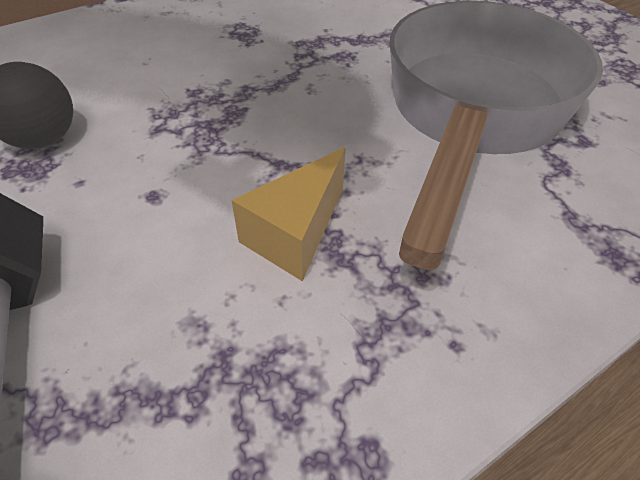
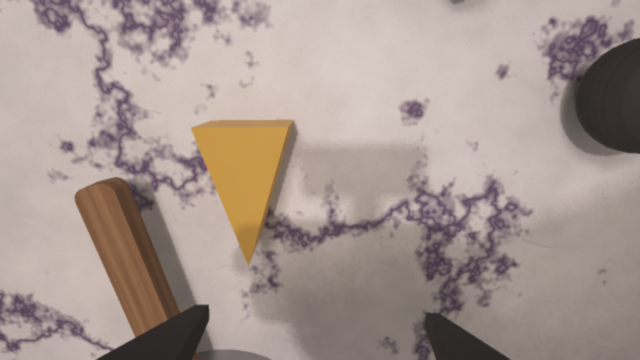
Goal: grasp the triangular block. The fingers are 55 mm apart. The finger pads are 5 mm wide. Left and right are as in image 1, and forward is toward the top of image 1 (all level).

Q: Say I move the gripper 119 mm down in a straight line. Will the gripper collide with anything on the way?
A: Yes.
